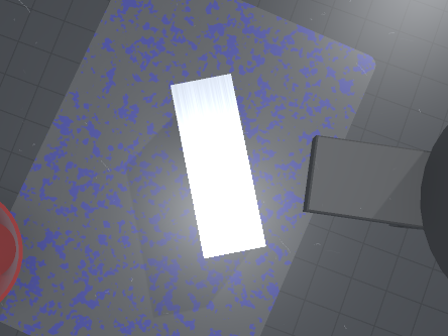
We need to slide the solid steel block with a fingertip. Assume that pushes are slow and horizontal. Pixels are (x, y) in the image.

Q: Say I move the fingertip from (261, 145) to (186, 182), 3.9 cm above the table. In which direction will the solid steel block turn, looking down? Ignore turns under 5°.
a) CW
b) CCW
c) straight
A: b
